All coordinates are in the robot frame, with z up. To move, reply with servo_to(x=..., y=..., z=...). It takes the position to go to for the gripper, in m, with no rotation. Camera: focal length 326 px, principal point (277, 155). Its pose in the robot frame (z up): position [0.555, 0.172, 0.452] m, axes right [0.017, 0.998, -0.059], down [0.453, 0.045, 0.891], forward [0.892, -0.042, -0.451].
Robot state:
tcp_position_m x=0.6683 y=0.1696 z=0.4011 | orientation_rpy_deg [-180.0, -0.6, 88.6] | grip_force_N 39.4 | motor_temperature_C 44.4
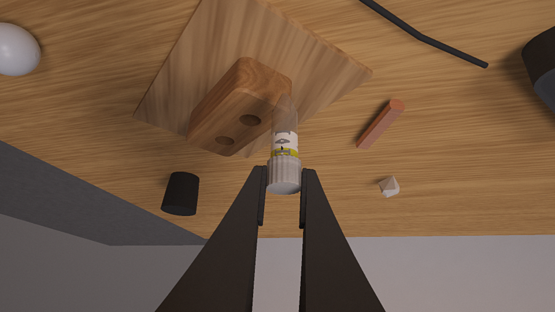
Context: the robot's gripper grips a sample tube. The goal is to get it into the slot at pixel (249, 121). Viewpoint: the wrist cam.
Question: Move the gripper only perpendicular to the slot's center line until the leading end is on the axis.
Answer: servo_to(x=0.7023, y=0.1505, z=0.4011)
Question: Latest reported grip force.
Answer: 39.4 N
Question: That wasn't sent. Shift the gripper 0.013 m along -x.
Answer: servo_to(x=0.6553, y=0.1696, z=0.4011)
